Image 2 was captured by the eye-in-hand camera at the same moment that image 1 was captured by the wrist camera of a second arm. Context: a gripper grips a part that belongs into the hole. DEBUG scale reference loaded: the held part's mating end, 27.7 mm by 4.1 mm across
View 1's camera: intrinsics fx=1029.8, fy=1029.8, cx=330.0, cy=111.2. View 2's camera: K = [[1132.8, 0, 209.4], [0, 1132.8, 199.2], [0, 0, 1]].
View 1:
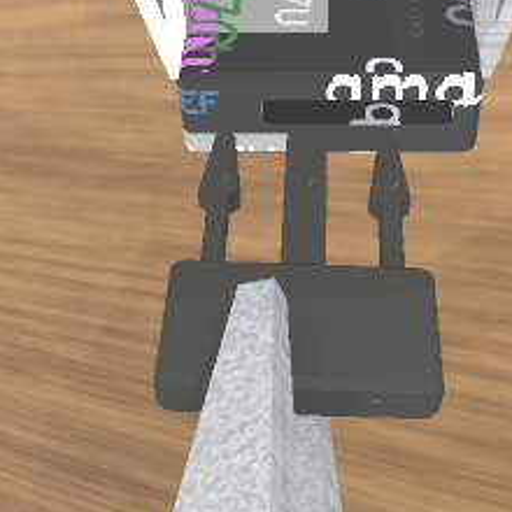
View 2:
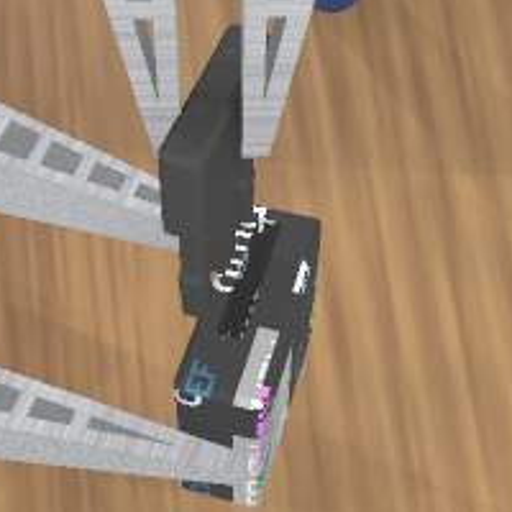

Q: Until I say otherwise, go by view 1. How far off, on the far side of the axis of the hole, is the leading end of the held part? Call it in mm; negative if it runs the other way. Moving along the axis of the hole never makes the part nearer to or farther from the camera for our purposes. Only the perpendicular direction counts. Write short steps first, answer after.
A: View 1: leading end at (306, 147), hole at (358, 112)
View 2: leading end at (218, 262), hole at (250, 276)
Let g be the gap along the axis, d the offset away from view 1's camera, and s the offset to the right in view 1
s ≈ -7.4 mm
In view 1 it looks 4.7 mm out along the axis: 0.67 g + 0.74 d + 0.03 s = 4.7
In view 2 it looks -5.4 mm across the axis (right is positive): 0.97 d + 0.25 s = -5.4
Solving: g = 11.4 mm, d = -3.7 mm
Answer: -3.7
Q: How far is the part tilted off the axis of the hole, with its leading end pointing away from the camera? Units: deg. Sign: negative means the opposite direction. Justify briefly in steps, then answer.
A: Leading end at (306, 147)
30 mm back along its center line: (301, 327)
If it were straight, that would be at (301, 327)
The difference has a component of 0.1 px closer to the camera
At about 5.14 px/mm, that's 0.1 / 5.14 = 0.0 mm
Its tail end leans asin(0.0 / 30) = 0° that way
Answer: 0
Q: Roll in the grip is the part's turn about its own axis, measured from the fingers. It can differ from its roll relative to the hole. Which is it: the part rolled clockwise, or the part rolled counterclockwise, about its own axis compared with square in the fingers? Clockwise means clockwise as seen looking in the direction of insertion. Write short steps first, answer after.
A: Across its leading end, its midline runs from (215, 144) to (396, 151)
Square in the fingers, that would run from (221, 166) to (393, 128)
So it's rolled about 21° clockwise
Answer: clockwise
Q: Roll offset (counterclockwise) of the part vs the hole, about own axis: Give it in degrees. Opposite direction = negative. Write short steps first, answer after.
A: Across its leading end, its midline runs from (215, 144) to (396, 151)
Matched to the hole, that would run from (215, 147) to (396, 148)
So it's rolled about 3° clockwise
Answer: -3
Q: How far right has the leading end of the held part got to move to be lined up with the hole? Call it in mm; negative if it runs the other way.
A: 7.4
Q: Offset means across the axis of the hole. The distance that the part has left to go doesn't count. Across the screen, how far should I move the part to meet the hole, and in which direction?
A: 7.4 mm to the right
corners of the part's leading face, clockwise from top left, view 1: (215, 133), (397, 140), (394, 161), (215, 154)
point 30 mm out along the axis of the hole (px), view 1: (362, 271)
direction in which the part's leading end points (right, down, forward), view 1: [0.00, -0.67, 0.74]
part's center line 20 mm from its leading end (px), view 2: (217, 181)
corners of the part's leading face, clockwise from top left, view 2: (231, 208), (253, 214), (204, 320), (181, 313)
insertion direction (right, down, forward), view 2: [0.01, 0.68, 0.73]
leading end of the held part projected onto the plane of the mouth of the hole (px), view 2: (219, 302)
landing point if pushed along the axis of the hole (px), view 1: (307, 93)
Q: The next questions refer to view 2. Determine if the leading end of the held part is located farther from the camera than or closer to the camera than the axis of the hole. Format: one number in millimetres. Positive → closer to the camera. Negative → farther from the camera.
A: 6.2
